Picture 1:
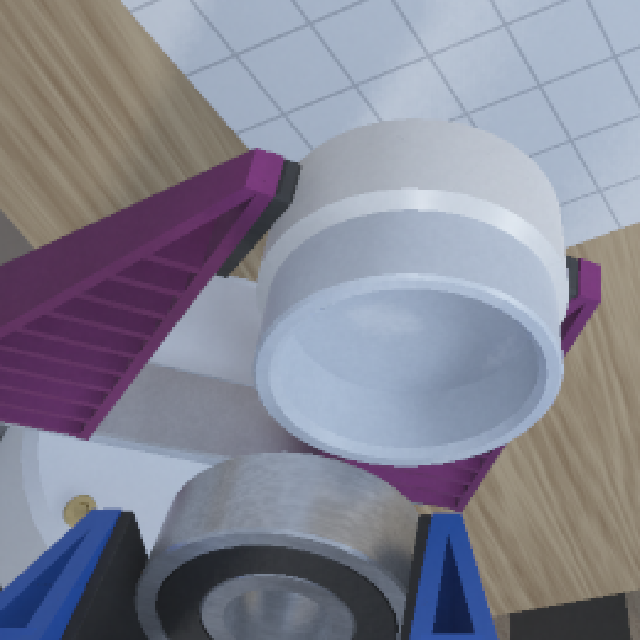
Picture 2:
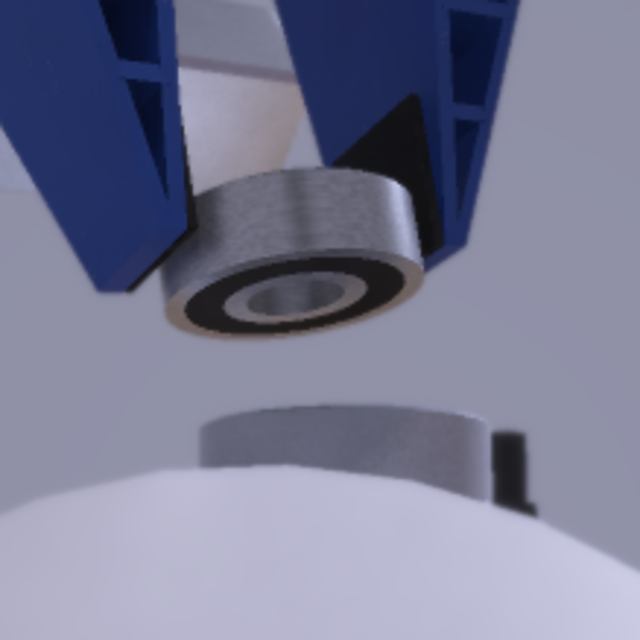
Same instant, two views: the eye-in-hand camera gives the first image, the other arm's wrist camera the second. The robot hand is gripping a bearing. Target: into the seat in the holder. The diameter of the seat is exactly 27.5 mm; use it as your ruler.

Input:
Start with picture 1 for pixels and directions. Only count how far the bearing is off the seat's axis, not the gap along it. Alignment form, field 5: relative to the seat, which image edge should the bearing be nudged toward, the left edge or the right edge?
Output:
Right edge
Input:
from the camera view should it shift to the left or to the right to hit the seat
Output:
to the right
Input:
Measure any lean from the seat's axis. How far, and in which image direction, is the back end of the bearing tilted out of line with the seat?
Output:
6° to the left
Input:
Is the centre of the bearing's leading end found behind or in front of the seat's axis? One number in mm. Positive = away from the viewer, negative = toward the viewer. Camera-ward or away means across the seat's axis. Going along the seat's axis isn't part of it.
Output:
11.8
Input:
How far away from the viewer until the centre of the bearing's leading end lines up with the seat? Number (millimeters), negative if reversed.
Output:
-11.8
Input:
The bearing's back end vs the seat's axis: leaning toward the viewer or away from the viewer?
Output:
Toward
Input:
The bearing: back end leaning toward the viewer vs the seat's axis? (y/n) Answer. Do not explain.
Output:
Yes
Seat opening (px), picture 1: x=410, y=381
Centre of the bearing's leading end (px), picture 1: x=299, y=542
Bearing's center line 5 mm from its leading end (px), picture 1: x=286, y=590
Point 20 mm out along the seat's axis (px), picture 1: x=398, y=575
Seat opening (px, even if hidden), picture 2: x=344, y=427
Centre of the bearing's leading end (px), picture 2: x=295, y=298
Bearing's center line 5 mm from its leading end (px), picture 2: x=288, y=251
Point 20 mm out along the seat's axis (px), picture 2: x=342, y=252
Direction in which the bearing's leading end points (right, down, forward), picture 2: [0.16, 0.98, -0.11]
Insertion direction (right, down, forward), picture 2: [0.01, 1.00, -0.04]
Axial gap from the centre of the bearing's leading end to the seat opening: 11.2 mm
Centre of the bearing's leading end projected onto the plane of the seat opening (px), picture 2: x=296, y=407
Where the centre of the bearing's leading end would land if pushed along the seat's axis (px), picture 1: x=314, y=441
